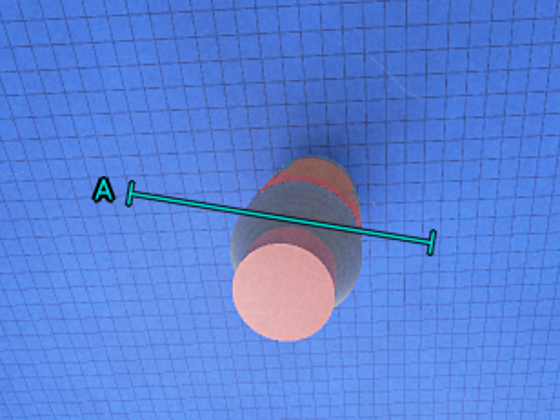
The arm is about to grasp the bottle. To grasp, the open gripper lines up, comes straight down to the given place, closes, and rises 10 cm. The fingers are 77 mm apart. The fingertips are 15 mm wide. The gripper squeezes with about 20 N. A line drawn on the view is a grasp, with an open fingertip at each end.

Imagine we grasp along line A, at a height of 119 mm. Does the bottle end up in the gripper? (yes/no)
no
